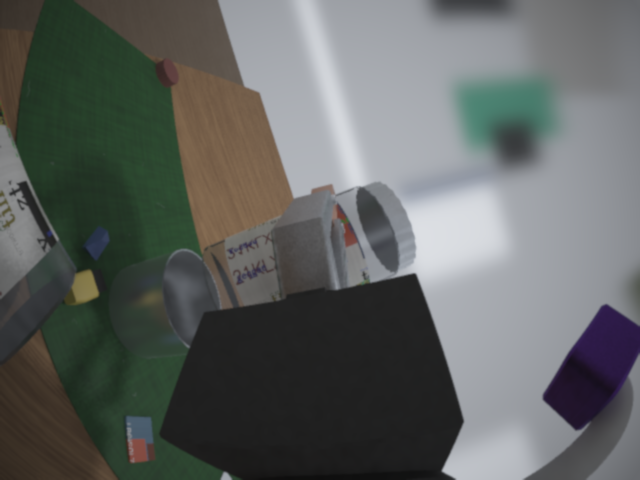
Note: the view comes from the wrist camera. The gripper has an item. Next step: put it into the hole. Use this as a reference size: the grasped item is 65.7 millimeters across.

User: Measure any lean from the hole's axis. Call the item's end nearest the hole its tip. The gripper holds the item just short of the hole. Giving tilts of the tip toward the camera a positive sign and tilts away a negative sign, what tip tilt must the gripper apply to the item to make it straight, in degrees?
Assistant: -12°
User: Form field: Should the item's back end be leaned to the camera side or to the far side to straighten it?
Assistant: The back end should be leaned 12° to the camera side.
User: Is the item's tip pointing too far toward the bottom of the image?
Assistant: Yes
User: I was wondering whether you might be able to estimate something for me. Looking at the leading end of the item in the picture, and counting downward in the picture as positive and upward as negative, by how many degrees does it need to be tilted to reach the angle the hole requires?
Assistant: -9°
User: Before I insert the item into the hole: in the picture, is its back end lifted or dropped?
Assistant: Lifted
